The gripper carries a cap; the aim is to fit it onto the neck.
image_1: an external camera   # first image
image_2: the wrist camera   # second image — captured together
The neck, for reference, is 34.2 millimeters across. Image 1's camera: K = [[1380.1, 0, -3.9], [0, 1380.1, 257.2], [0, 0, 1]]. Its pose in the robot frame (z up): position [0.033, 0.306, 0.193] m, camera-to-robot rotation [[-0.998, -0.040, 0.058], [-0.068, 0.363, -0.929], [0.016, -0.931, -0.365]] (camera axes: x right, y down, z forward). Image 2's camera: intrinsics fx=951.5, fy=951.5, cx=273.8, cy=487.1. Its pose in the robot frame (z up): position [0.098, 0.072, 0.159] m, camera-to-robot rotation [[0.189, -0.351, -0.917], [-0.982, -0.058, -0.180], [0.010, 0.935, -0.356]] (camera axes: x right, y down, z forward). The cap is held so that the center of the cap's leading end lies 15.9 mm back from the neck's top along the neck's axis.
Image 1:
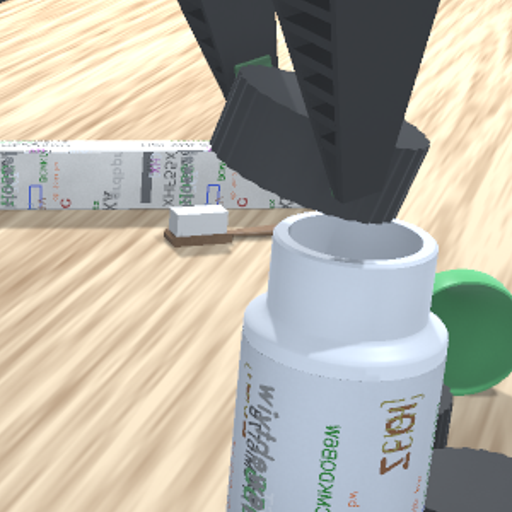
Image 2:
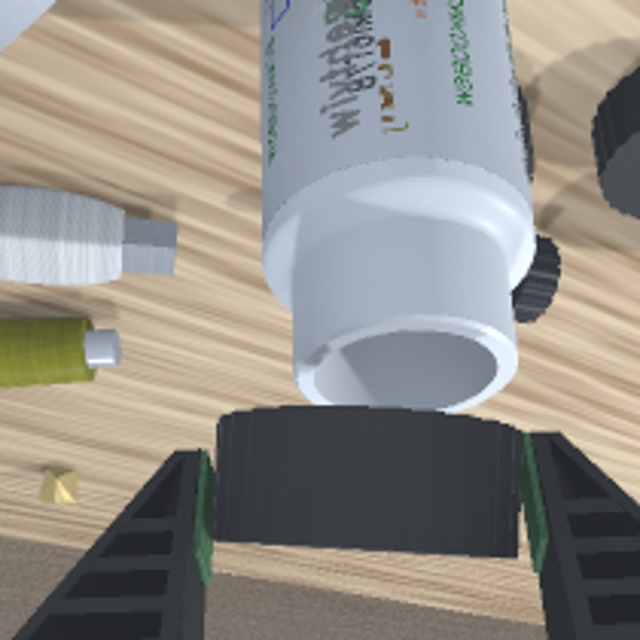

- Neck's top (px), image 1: (355, 236)
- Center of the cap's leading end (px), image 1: (302, 177)
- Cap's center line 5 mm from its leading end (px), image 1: (312, 155)
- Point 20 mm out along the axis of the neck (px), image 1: (365, 145)
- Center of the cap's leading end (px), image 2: (368, 429)
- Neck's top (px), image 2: (404, 376)
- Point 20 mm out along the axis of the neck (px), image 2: (412, 499)
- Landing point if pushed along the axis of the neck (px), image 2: (363, 324)
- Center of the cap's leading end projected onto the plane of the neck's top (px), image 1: (294, 251)
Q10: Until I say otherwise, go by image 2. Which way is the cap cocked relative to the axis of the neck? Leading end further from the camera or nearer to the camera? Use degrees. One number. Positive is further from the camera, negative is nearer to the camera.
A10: -16
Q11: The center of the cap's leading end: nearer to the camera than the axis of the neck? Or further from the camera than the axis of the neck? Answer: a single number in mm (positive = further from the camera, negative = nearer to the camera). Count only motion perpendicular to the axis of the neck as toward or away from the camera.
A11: -17
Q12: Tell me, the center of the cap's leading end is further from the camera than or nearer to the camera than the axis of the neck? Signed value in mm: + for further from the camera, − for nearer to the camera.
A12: -17
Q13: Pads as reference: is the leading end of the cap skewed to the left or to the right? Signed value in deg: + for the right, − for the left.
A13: 6
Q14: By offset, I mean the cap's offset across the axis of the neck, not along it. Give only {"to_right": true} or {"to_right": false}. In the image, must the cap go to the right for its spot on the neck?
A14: {"to_right": true}
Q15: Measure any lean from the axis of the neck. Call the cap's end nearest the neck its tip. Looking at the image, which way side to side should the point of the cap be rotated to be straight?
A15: Left
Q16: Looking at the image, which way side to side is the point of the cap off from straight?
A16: Right
